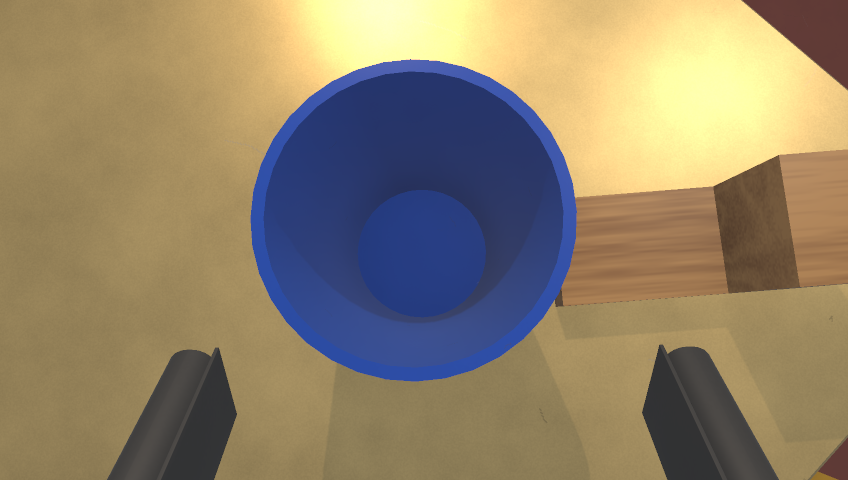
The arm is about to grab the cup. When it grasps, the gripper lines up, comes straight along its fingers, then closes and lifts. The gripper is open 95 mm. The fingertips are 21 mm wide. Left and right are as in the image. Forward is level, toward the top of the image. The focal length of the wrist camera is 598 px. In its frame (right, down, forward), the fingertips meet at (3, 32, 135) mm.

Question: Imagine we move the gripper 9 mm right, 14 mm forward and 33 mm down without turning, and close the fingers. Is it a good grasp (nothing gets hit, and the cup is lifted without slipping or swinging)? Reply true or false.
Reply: false
